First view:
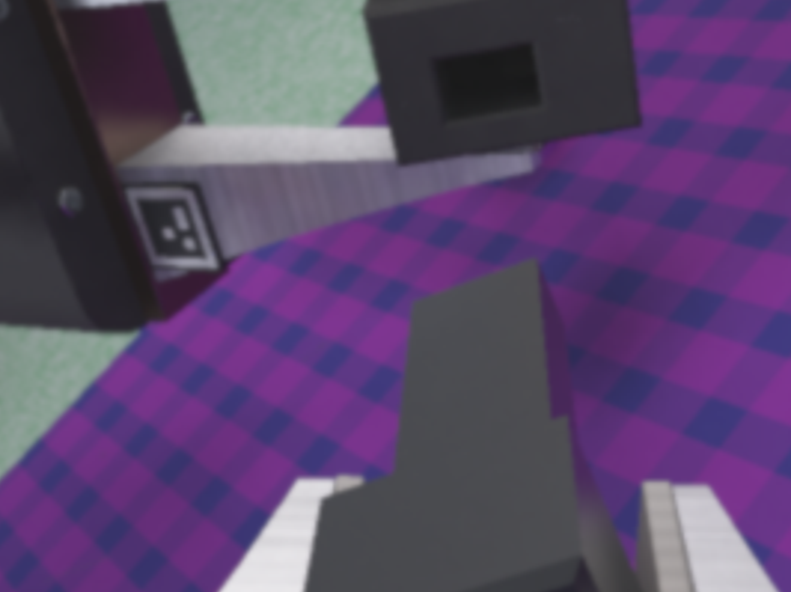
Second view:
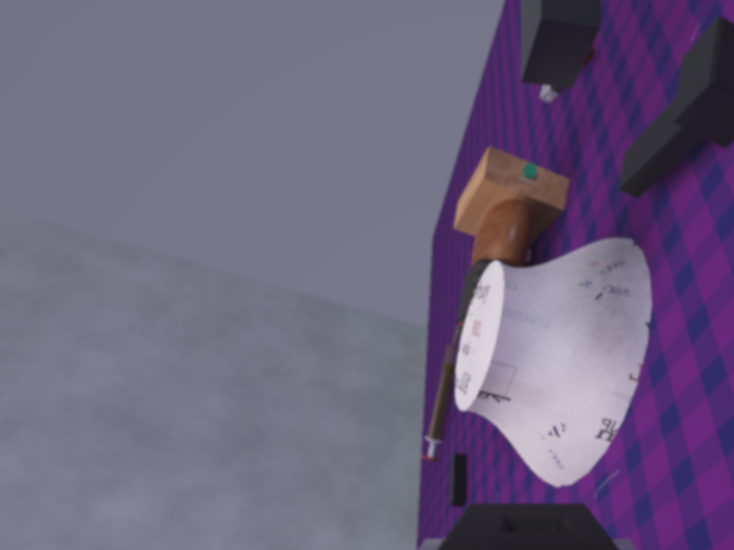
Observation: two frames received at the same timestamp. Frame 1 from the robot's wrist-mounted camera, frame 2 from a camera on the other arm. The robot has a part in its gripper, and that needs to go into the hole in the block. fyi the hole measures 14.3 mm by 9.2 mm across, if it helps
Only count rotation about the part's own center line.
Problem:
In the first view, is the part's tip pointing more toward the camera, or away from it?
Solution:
away
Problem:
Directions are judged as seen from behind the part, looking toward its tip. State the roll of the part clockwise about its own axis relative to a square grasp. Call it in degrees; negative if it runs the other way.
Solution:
-22
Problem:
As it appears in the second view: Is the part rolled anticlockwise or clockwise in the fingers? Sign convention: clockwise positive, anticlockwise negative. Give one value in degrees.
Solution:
22
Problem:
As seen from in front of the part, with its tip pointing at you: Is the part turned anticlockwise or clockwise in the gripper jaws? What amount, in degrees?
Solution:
clockwise, 22 deg
